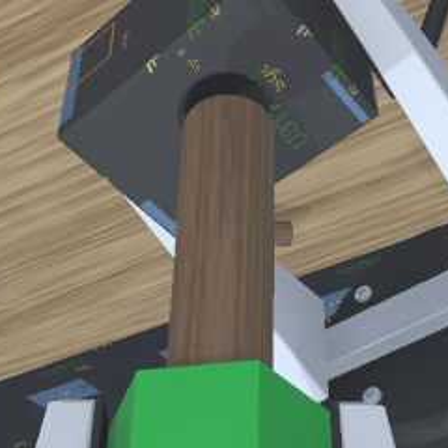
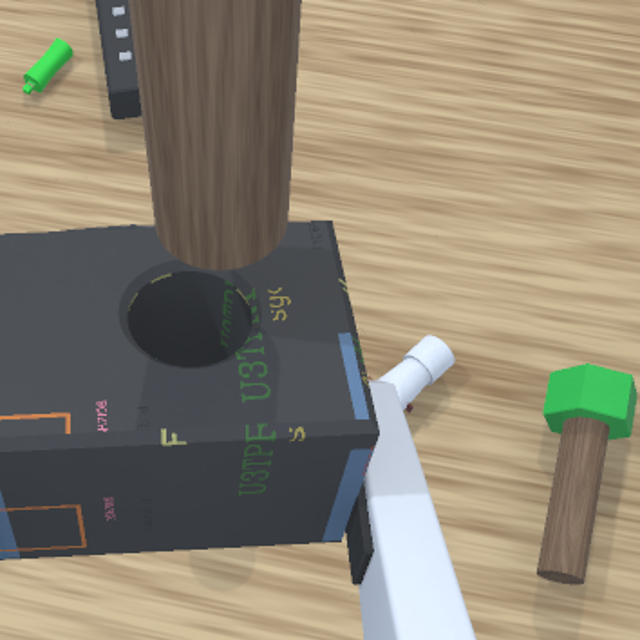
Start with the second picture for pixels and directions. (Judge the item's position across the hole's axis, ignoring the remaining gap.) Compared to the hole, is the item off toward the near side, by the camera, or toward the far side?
Toward the far side, 4.2 mm.
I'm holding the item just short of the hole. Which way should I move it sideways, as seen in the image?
Left.
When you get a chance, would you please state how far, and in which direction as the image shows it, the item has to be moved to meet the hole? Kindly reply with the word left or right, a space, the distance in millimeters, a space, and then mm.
left 3.2 mm
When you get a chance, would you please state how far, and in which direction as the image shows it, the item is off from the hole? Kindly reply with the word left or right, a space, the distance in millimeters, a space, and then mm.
right 3.2 mm
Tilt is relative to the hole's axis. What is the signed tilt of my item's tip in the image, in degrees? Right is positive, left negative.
4.0°
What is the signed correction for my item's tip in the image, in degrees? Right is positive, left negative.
-4.0°
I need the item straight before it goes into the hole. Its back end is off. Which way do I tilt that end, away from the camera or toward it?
Away from the camera.
